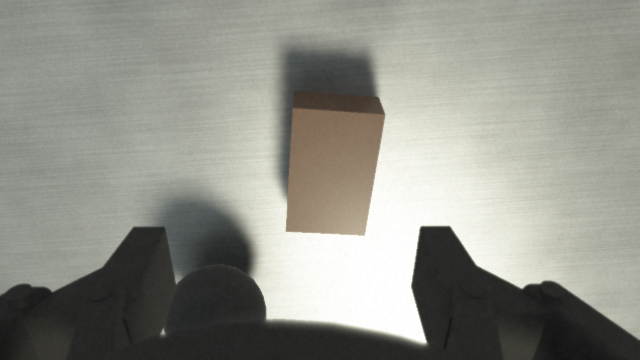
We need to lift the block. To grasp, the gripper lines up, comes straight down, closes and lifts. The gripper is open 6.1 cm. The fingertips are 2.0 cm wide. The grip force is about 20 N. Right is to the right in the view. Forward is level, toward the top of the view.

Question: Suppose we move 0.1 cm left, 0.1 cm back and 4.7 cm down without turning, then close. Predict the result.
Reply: It's held firmly, and lifts cleanly.

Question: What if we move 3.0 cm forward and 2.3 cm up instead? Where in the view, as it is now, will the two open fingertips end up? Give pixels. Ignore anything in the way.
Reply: (109, 212) and (458, 212)

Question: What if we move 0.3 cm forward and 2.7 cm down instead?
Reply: (192, 191) and (396, 191)
